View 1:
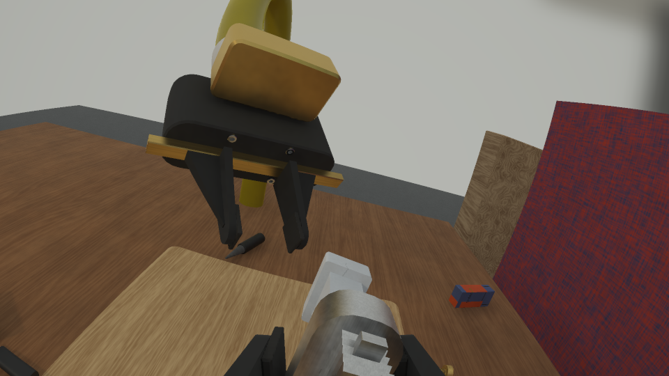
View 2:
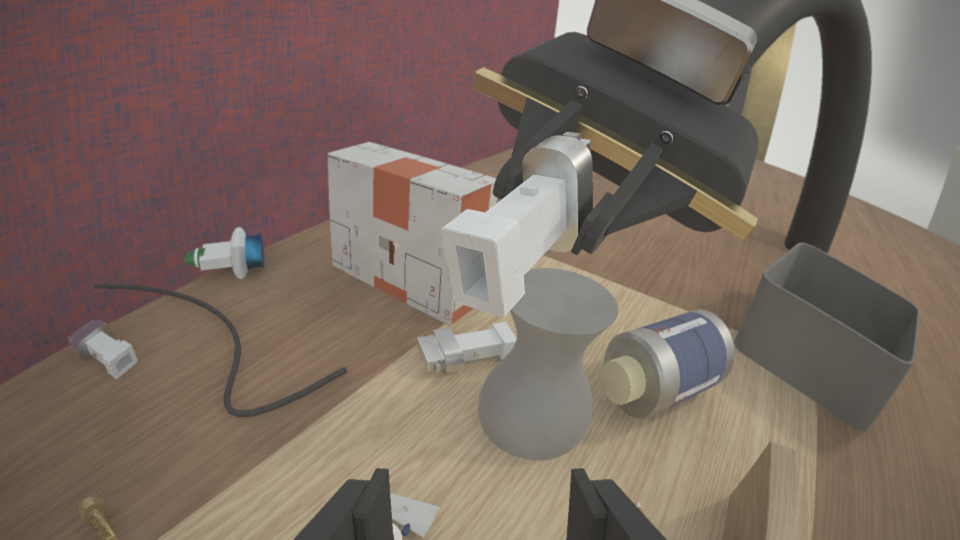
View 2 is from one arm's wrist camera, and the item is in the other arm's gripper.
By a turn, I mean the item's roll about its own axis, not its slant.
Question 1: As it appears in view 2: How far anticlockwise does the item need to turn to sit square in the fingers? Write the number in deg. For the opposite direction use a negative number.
-22
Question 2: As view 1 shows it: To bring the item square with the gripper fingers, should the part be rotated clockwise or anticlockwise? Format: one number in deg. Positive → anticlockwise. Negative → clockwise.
22
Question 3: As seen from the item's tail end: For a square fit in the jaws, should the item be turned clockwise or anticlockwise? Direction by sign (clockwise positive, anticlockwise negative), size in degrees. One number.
-22
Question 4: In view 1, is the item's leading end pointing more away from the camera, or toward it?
Away
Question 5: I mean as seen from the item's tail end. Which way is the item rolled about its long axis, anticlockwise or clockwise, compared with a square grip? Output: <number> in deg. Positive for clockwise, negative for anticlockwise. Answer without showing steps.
22
